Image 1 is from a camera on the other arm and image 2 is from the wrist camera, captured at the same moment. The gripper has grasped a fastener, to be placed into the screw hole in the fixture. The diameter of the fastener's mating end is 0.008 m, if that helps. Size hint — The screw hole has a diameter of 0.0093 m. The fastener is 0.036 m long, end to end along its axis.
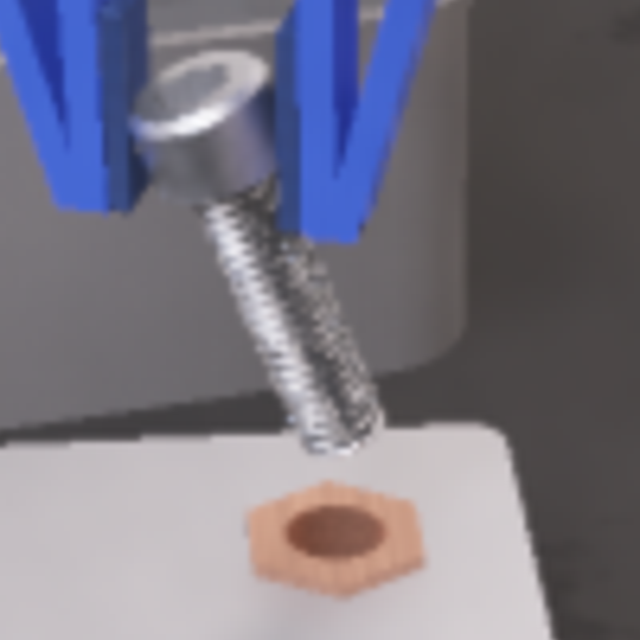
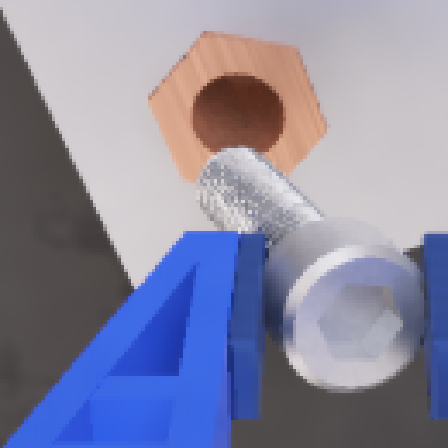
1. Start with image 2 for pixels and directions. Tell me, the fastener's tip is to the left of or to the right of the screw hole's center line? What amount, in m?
Right, 0.0006 m
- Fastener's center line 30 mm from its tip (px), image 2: (337, 296)

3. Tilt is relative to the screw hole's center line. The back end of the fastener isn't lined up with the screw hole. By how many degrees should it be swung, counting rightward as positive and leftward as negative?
-18°

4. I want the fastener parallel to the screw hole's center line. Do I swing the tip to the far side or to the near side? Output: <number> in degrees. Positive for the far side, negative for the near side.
-10
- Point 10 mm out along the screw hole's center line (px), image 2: (232, 159)
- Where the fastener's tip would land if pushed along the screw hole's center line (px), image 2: (239, 149)
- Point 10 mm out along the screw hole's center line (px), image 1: (334, 435)
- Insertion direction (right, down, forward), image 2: [0.00, -0.49, 0.87]
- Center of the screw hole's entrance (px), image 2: (238, 117)

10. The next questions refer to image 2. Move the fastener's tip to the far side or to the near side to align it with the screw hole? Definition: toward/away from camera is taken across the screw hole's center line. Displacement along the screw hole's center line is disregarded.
Near side
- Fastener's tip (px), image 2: (235, 184)
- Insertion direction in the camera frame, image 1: [0.00, 0.76, 0.65]
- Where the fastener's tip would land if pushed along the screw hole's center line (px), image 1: (344, 512)
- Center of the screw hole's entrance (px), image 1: (335, 532)
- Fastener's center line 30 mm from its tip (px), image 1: (218, 145)
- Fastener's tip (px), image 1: (344, 433)
